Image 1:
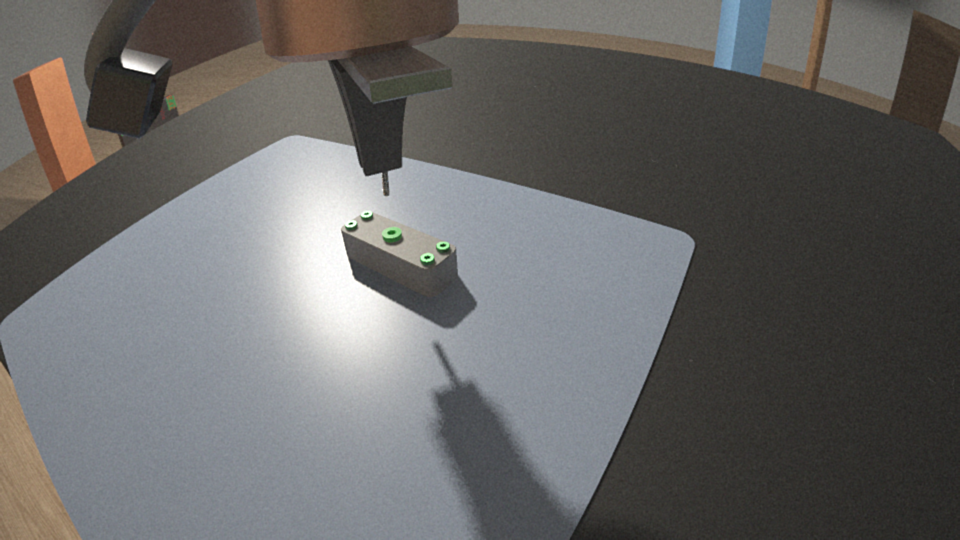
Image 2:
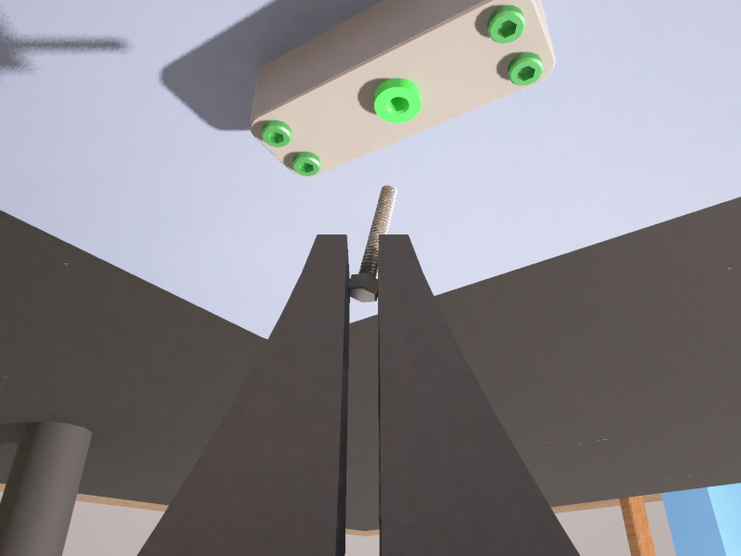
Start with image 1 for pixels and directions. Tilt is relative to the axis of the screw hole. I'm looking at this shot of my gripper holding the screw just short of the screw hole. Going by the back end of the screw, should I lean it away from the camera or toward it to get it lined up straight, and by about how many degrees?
Away from the camera, 12°
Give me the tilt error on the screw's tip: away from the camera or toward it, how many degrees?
Away from the camera, 12°
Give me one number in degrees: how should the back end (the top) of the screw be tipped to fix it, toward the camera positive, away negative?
-12°
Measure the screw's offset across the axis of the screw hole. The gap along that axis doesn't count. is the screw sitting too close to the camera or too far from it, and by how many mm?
too close to the camera, 2.0 mm
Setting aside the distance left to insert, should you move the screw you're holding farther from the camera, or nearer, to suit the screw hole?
Farther
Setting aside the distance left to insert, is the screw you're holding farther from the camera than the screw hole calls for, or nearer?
Nearer
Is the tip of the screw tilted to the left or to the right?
The tip is tilted to the left.
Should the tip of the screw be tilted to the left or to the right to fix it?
The tip should be tilted to the right.
